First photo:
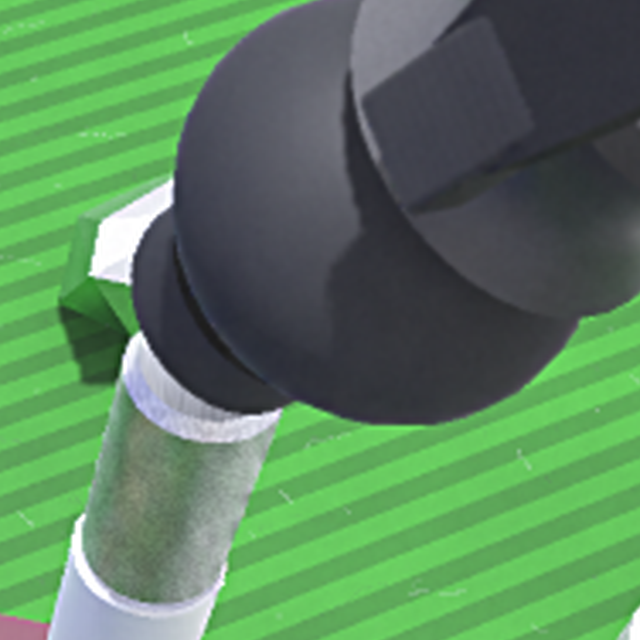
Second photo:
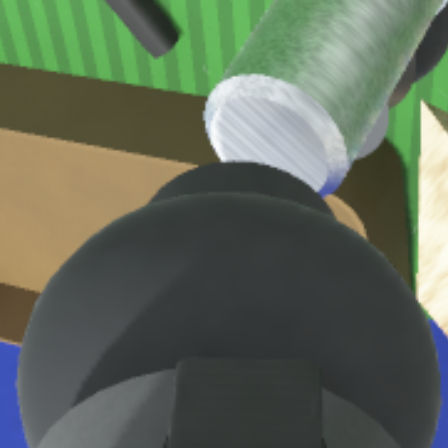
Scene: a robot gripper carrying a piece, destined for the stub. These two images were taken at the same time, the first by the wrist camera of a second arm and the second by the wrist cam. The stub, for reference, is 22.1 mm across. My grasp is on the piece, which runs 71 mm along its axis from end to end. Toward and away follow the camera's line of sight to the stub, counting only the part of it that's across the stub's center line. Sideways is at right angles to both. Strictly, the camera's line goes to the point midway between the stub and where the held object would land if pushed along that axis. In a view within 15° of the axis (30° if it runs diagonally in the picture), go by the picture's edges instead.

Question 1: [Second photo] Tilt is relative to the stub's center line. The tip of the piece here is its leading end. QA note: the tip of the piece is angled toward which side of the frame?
Left

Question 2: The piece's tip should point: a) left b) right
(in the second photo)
b

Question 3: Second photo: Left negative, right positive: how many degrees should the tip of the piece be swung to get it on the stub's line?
14°

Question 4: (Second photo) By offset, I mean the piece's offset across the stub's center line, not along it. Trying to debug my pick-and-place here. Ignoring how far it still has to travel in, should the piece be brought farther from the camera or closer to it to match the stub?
Closer

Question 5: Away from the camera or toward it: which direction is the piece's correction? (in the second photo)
Toward the camera.

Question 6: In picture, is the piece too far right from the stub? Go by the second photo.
Yes

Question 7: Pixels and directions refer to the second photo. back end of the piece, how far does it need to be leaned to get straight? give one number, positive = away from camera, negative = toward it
+23°

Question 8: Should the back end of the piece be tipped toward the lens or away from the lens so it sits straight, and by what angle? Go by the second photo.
Away from the lens, 23°

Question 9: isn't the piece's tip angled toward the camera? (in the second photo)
no
